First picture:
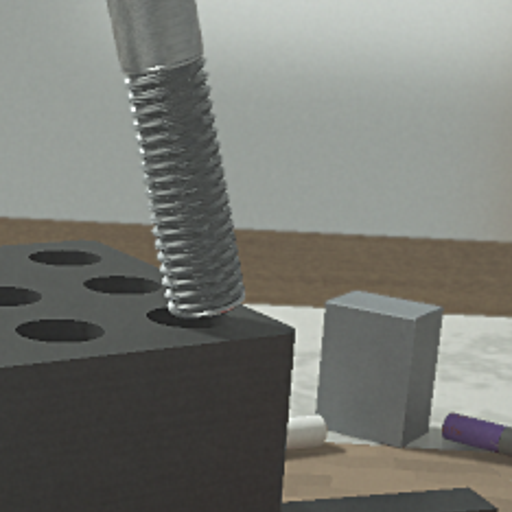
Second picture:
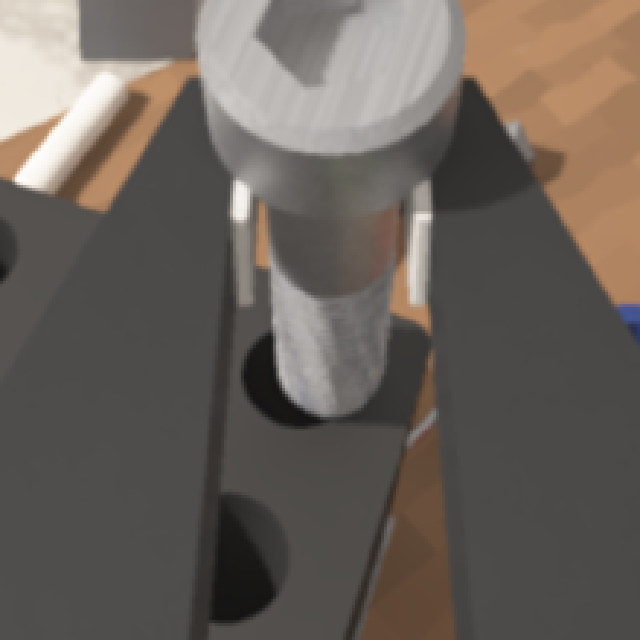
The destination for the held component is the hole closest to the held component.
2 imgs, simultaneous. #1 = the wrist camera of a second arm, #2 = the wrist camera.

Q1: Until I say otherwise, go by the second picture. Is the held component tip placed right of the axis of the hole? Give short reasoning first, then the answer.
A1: Tip at (331, 364), hole at (298, 374)
Gap along the axis ≈ 4.5 mm
Pushed straight in, it lands at (329, 377)
Its miss has a component of 31.3 px right
Scale that way ≈ 5.3 px/mm
Offset = 31.3 / 5.3 = 5.9 mm
=> Yes
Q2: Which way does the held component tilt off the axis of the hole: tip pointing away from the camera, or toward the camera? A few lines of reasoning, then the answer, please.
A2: If it were straight, the held component would be seen about 32° from end-on
It's seen about 18° from end-on
Its upper end leans 32 - 18 = 14° toward the camera, so its tip points away from the camera
=> Away
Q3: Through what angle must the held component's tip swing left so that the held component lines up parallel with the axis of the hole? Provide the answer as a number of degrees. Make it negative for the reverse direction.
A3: 3
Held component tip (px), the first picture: (207, 304)
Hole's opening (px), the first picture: (188, 317)
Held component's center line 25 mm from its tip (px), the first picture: (189, 206)
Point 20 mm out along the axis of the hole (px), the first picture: (192, 237)
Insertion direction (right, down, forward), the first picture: [-0.04, 0.92, 0.39]
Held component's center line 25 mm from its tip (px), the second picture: (331, 316)
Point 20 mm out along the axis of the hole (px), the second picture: (307, 313)
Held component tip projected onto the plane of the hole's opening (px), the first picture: (206, 321)
